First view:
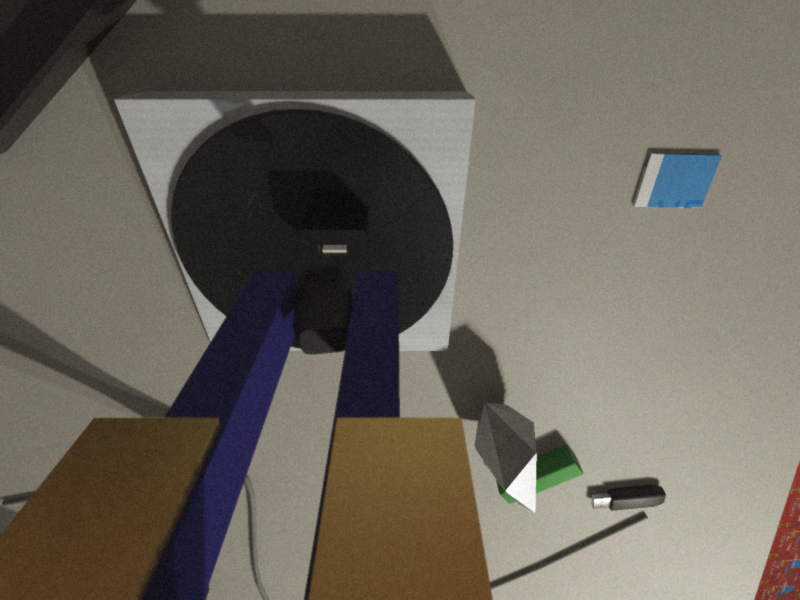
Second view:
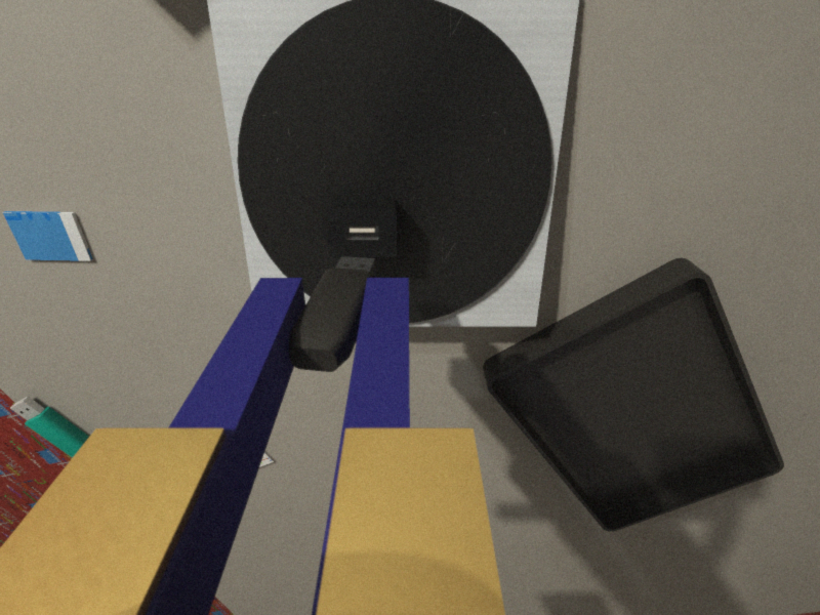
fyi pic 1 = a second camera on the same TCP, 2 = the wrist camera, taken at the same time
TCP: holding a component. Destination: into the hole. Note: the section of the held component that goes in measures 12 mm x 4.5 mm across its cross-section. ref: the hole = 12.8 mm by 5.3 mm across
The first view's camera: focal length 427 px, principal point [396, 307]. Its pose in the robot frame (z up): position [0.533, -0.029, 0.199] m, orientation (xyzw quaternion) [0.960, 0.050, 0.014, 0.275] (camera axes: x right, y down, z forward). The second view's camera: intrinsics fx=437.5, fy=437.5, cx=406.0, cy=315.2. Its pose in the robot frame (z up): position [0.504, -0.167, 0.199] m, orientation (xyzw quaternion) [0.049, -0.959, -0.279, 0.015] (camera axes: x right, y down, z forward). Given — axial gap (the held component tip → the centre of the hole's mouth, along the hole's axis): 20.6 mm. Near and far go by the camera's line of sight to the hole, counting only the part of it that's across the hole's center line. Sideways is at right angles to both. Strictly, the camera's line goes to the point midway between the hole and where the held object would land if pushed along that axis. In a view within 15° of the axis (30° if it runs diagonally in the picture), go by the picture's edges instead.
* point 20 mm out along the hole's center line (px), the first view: [328, 280]
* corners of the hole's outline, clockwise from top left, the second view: [344, 226], [378, 226], [378, 239], [345, 239]

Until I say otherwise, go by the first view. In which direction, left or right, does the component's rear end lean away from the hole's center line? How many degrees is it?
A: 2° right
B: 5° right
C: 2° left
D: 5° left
B

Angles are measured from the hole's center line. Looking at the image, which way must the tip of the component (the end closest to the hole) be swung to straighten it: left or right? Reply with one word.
right

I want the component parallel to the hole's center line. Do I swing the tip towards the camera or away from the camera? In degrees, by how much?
15° towards

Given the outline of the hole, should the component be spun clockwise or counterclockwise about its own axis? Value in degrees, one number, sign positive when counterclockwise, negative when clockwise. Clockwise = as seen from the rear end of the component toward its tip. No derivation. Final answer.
0
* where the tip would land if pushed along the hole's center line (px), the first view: [331, 238]
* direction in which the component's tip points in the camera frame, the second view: [0.15, -0.59, 0.79]
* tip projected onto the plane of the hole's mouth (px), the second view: [364, 247]

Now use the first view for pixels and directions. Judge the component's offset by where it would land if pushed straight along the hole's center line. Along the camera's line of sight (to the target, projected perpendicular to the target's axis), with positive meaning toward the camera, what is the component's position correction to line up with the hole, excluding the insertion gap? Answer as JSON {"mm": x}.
{"mm": -5.2}

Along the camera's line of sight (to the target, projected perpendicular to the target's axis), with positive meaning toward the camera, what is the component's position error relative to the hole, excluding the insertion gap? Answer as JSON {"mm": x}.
{"mm": 5.2}

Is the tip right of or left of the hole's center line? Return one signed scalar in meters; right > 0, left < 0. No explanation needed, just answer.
-0.0020
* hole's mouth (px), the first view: [334, 250]
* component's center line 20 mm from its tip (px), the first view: [324, 292]
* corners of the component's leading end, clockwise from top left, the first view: [307, 263], [340, 261], [341, 273], [308, 275]
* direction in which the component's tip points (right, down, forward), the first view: [-0.15, -0.46, 0.88]
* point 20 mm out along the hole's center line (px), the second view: [356, 246]
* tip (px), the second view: [358, 262]
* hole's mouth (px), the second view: [362, 233]
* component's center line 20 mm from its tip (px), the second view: [343, 295]
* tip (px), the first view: [324, 268]
